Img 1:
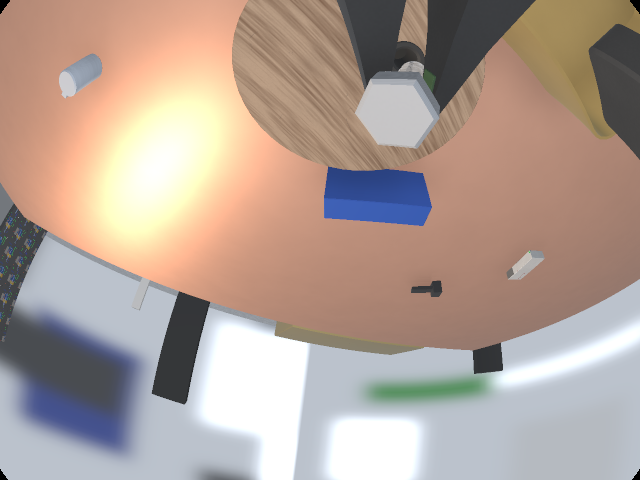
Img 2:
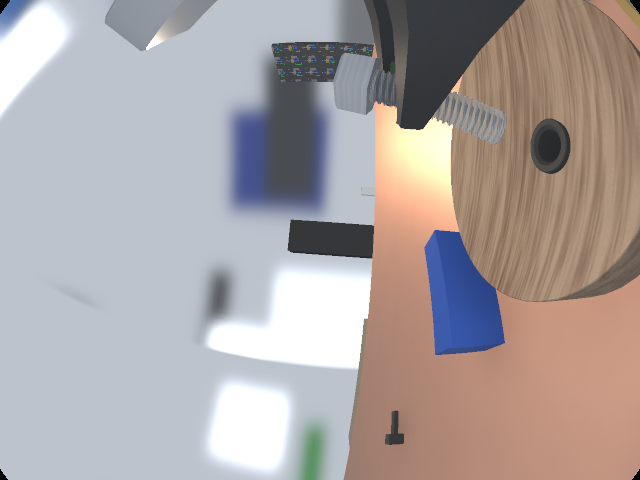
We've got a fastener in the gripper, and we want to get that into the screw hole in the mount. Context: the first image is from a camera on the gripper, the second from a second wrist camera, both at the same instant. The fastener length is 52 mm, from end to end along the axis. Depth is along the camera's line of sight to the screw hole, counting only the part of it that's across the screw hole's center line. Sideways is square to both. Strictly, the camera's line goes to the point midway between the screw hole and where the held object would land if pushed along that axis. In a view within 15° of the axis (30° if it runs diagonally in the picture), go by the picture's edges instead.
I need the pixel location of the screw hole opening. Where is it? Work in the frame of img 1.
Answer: (405, 60)

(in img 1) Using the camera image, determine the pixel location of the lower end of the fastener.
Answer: (414, 73)

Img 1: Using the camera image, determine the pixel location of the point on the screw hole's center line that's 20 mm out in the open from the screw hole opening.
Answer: (414, 70)

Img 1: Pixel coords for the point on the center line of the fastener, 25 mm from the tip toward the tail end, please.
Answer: (408, 87)

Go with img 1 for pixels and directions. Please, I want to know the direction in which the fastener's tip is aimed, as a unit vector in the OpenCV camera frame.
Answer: [0.40, -0.75, 0.53]

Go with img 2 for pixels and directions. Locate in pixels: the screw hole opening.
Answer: (546, 144)

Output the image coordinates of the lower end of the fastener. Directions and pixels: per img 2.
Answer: (499, 128)

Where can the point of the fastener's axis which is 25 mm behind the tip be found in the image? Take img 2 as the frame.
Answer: (426, 99)

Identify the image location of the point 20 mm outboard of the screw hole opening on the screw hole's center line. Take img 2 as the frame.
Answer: (507, 129)

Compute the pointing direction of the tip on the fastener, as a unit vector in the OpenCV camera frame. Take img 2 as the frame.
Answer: [0.92, 0.33, -0.21]

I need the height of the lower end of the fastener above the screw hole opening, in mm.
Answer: 22.9

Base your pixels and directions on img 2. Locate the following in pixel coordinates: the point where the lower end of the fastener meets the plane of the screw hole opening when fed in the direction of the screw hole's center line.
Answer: (545, 145)

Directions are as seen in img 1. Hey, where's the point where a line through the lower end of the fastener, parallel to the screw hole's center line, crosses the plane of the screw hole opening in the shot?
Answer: (404, 61)

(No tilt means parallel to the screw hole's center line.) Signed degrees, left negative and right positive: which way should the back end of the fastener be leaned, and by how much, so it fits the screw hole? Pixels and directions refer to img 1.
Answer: +11°

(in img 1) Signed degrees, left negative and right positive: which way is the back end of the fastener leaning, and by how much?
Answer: -11°

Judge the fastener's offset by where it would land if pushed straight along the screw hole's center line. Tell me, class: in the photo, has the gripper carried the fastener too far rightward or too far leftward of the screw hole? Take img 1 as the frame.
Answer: It has carried it too far leftward.

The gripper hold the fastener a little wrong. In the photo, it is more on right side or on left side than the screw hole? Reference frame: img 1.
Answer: Left side

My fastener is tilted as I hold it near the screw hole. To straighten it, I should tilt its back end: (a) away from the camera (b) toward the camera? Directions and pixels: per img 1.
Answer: a

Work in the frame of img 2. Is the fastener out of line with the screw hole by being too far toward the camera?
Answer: No

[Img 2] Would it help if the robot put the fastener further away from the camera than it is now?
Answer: No
